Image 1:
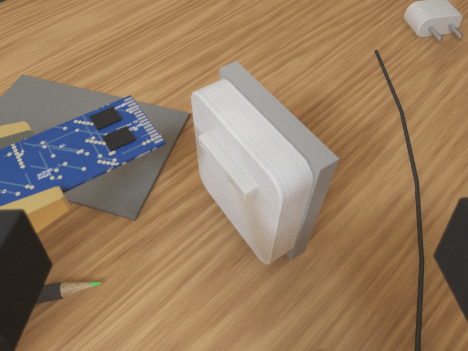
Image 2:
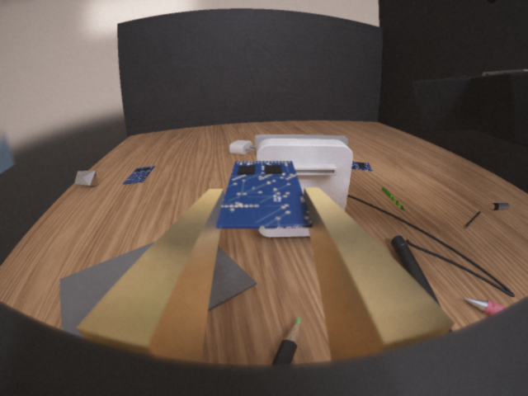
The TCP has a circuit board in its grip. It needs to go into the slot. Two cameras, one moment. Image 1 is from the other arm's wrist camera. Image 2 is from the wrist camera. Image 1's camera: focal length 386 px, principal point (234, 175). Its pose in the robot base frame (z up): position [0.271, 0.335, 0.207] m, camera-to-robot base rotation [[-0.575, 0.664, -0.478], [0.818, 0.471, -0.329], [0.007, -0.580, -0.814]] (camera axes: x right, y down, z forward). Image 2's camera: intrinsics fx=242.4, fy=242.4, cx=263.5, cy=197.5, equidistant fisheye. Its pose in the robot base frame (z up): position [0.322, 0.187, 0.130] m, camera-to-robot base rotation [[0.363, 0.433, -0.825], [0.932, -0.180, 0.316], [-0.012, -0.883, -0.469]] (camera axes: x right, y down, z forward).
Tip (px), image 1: (147, 118)
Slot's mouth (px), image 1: (220, 167)
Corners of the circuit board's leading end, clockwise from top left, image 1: (130, 94), (165, 141), (166, 144), (131, 97)
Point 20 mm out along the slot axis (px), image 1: (181, 188)
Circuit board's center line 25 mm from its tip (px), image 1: (94, 142)
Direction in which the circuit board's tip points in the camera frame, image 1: [0.83, -0.45, 0.33]
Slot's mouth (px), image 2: (310, 171)
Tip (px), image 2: (263, 162)
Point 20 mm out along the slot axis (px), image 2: (316, 183)
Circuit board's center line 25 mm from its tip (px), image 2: (263, 178)
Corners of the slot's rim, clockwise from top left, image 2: (285, 169), (334, 170), (334, 173), (285, 173)
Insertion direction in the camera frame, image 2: [-0.01, -0.47, 0.88]
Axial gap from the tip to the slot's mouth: 17 mm
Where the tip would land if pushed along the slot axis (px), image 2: (263, 153)
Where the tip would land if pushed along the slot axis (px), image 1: (181, 103)
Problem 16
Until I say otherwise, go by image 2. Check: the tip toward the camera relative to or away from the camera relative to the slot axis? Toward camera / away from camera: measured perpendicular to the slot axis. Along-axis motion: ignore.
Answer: Toward
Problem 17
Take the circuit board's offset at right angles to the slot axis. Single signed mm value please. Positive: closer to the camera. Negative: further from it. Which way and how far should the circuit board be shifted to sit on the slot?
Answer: -22
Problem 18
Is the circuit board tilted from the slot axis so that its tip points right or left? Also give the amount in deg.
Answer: 0.0°
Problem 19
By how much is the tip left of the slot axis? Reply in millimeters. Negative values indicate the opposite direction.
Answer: 27
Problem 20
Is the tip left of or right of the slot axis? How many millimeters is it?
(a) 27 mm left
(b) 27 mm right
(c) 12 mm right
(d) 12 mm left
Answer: a
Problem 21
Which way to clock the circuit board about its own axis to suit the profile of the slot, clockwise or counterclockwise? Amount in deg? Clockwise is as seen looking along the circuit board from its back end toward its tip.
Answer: 0.0°
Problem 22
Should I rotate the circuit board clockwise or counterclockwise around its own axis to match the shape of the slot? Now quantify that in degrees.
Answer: 0.0°
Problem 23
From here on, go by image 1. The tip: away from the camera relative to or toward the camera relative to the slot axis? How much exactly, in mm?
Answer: 10 mm away
